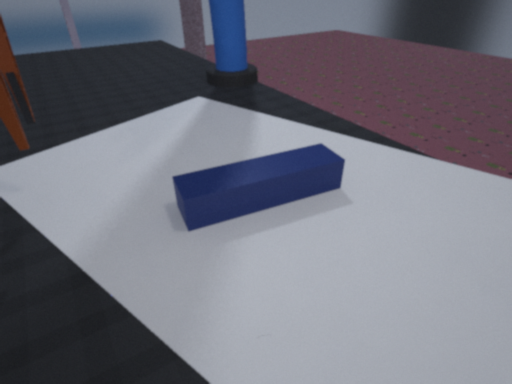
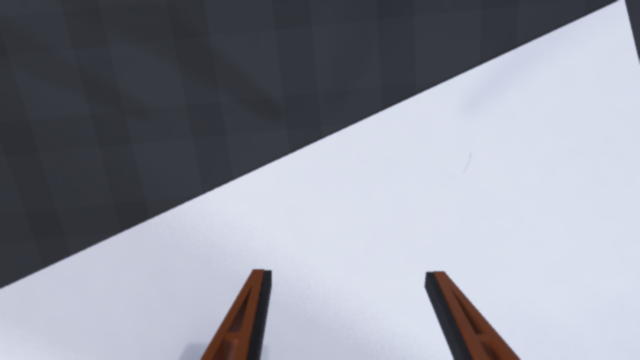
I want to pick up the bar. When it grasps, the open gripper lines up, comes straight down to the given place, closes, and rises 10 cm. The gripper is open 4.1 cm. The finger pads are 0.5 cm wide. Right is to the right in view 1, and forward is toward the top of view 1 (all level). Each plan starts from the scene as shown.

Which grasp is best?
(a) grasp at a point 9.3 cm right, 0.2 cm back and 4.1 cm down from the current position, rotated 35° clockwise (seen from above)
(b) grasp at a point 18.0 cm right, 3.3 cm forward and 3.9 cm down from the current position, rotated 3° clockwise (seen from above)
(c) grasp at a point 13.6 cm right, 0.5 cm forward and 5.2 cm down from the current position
(c)

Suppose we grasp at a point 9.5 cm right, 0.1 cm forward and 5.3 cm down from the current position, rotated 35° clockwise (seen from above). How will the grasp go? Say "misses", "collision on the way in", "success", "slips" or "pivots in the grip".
slips

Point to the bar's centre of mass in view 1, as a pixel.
[261, 182]

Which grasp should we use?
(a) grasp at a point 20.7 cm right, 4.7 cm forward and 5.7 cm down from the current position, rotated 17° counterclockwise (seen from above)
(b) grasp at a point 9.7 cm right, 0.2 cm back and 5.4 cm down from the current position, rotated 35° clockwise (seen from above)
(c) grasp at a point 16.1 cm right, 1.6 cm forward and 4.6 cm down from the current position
(c)
